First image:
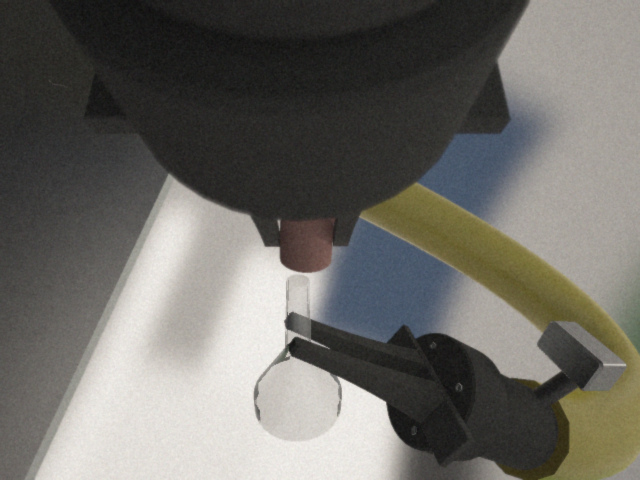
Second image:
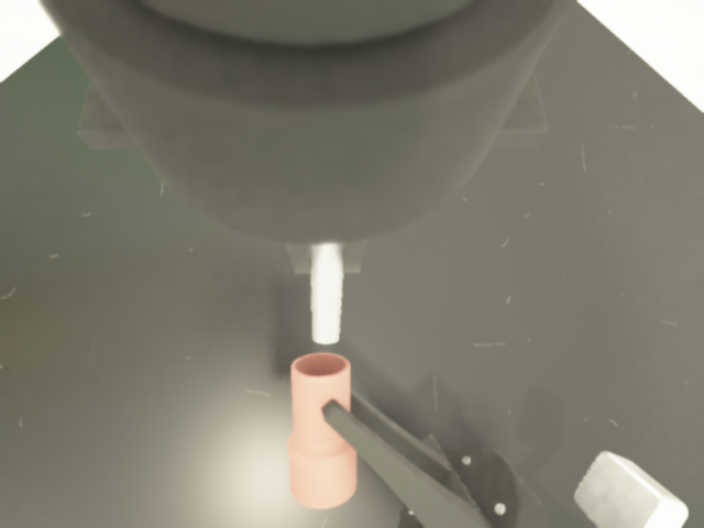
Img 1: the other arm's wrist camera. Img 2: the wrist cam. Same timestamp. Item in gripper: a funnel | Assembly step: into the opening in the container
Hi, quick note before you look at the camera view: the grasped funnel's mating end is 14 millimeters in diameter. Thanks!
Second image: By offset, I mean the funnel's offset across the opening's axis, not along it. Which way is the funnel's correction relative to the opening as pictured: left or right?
Left
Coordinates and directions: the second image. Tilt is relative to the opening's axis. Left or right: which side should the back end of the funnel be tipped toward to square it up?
Left
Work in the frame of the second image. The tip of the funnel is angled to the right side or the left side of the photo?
It is angled to the left side.
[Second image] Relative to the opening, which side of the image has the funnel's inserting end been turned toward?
Left
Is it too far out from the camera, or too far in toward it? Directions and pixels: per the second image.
Too far out from the camera, 4 mm.
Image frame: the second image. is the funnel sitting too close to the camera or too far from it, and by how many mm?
too far from the camera, 4 mm
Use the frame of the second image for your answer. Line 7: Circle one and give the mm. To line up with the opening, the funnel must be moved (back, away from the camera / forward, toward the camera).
Forward, toward the camera, 4 mm
